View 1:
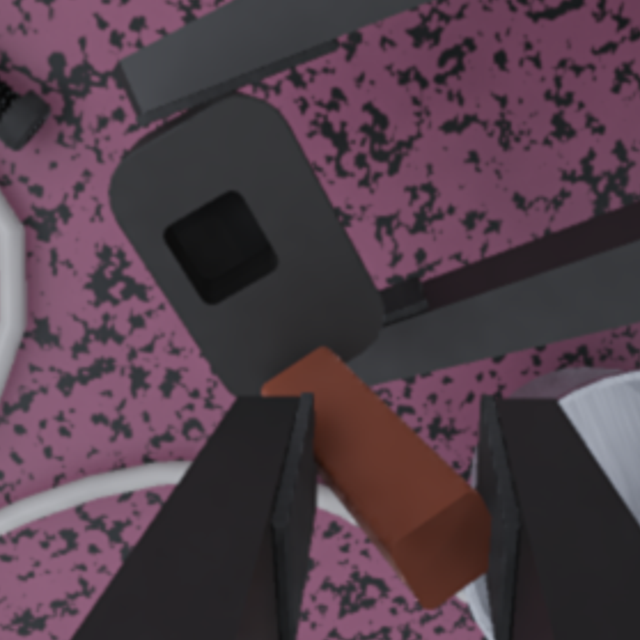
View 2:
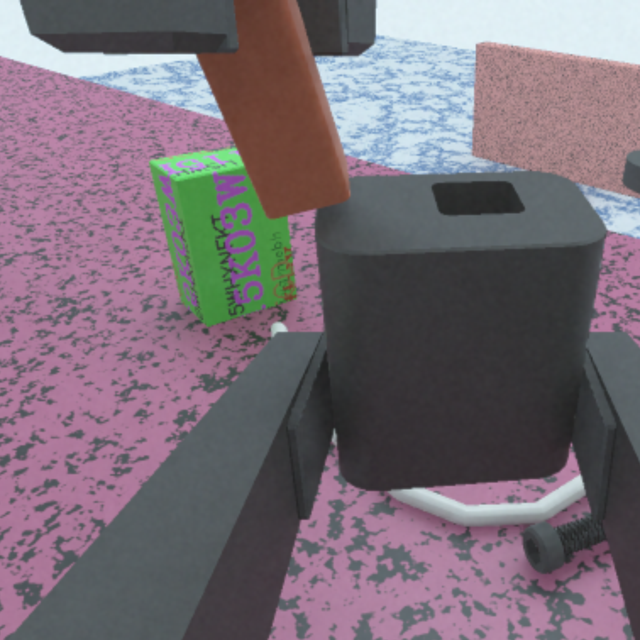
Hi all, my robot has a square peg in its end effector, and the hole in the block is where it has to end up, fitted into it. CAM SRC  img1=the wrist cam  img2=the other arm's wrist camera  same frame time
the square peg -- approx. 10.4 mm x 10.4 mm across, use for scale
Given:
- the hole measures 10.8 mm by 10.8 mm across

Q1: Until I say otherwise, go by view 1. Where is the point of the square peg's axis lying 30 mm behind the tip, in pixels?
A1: [411, 508]
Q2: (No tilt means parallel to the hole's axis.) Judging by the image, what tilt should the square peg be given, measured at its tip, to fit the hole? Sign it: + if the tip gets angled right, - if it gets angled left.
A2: 14°
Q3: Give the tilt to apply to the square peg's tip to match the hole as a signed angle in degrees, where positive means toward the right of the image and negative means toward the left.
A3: +14°
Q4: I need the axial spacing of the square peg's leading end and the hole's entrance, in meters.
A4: 0.0020 m
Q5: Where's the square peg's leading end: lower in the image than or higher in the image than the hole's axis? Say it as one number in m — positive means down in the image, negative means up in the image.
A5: 0.0187
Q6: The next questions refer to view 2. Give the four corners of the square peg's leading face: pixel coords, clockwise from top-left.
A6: [268, 176], [346, 156], [351, 200], [265, 221]
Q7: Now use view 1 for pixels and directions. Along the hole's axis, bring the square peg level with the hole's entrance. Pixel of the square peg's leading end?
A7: [309, 391]
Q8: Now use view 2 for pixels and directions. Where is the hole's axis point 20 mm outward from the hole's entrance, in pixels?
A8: [485, 21]
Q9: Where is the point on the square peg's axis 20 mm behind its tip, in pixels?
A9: [243, 14]
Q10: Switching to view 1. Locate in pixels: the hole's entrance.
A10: [221, 249]
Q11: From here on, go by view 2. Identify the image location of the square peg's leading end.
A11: [307, 187]
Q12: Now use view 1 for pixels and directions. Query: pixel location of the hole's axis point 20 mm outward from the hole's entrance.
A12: [227, 281]
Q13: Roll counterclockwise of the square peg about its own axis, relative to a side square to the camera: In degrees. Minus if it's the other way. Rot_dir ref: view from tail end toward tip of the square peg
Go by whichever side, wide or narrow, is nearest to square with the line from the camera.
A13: -9
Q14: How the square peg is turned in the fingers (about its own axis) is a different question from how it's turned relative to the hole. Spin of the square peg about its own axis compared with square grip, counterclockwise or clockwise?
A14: Counterclockwise
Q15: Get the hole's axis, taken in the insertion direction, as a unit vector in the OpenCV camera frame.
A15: [-0.20, -0.40, 0.90]
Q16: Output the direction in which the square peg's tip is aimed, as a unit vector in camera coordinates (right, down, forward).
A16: [-0.43, -0.47, 0.77]
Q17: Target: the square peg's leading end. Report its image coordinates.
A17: [310, 396]
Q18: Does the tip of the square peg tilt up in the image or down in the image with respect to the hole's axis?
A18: Up
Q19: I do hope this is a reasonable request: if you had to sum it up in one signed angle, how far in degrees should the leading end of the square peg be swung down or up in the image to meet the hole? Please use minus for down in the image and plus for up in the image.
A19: -7°
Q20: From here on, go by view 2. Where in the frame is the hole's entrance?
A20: [476, 197]
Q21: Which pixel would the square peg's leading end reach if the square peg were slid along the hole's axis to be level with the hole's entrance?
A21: [309, 203]
